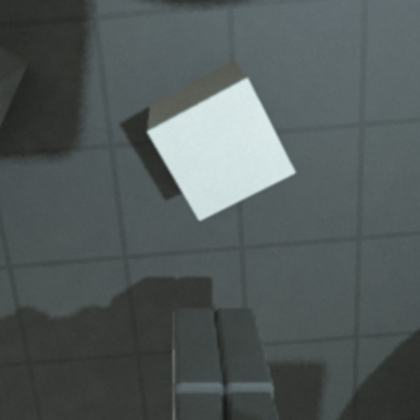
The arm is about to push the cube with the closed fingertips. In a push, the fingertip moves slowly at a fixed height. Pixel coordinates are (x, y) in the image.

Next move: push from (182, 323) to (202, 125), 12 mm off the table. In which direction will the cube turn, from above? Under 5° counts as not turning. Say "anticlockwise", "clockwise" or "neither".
clockwise
